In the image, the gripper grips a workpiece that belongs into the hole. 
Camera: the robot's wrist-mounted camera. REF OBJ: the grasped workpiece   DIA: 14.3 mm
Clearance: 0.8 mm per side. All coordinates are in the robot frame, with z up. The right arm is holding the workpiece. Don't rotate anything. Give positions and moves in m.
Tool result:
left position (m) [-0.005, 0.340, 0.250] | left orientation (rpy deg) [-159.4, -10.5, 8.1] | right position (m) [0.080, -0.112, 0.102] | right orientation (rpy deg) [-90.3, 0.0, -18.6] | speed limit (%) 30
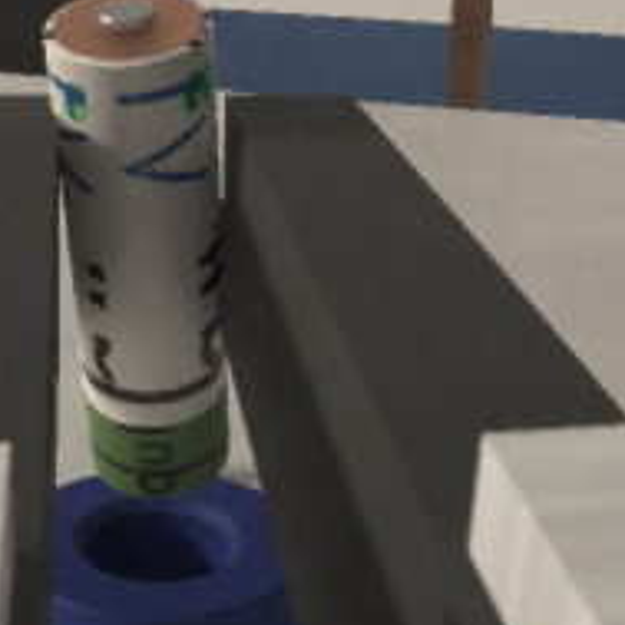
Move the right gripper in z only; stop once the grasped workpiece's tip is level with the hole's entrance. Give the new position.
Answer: [0.080, -0.112, 0.092]
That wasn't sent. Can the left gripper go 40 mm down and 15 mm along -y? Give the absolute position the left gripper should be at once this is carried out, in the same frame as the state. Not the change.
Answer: [-0.005, 0.325, 0.210]
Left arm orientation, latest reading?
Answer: [-159.4, -10.5, 8.1]
